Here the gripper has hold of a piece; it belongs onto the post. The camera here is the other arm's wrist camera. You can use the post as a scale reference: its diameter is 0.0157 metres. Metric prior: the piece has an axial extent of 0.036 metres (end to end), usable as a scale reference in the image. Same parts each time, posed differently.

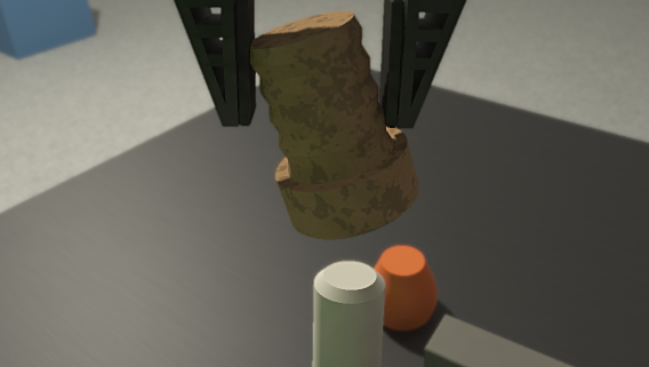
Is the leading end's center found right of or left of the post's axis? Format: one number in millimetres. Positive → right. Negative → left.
0
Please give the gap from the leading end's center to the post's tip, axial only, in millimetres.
21

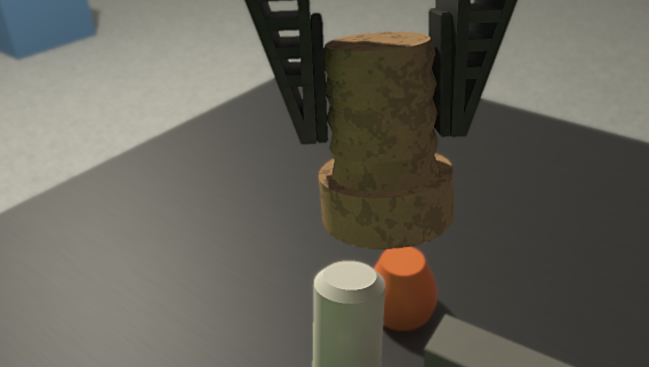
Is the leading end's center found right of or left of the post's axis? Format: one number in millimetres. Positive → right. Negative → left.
7
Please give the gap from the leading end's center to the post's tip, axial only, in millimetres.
17

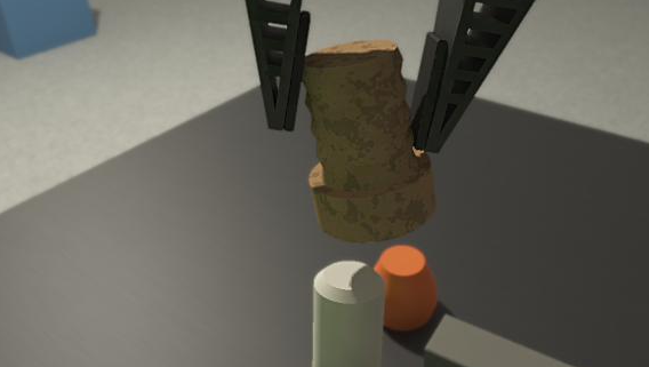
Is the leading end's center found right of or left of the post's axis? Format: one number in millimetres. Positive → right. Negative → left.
5
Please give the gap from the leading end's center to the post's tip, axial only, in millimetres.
13

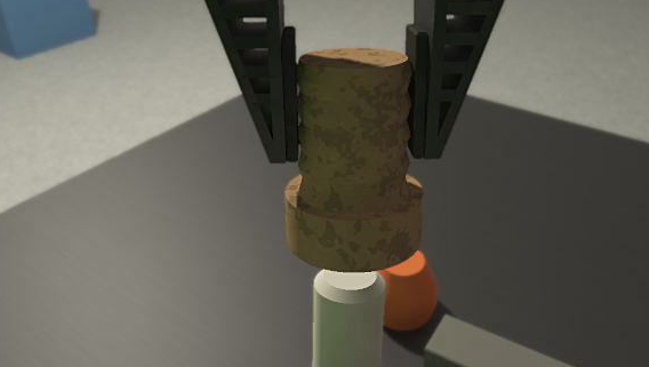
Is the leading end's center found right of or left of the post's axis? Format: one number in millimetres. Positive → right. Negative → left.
1
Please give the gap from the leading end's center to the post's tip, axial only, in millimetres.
14
